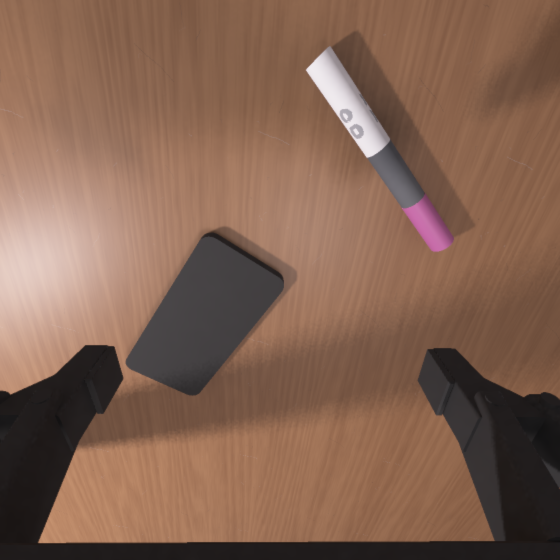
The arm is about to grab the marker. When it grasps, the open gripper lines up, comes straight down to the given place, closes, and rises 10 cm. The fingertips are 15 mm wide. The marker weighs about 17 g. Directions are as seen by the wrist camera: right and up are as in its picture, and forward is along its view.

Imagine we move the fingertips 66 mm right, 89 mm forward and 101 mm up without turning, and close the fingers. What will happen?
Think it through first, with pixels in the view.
Open fingertips: [298, 163] and [463, 166]
Their height above the table: 4 mm
Way in: clear.
The fingers overlap it by 12 mm from their tips.
Width at the pads: 32 mm
Once gripped, the pads press on it head-on.
Weight: about 17 g
Center of mass: [388, 163], 2 mm horizontally from the middle of where it's gripped
The pads can hold that.
Answer: It's held firmly, and lifts cleanly.
